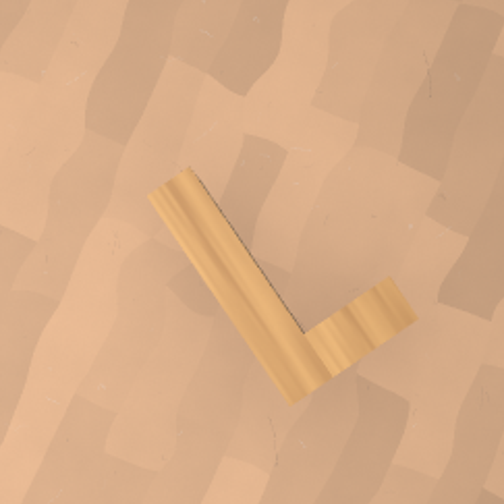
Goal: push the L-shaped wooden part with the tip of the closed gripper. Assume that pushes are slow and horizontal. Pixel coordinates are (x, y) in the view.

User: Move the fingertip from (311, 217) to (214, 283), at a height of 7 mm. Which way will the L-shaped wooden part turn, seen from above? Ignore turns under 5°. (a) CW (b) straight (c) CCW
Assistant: c

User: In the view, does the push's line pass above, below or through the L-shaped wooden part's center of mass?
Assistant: Above it

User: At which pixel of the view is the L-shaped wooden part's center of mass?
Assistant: (277, 300)

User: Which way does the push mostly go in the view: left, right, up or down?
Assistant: left
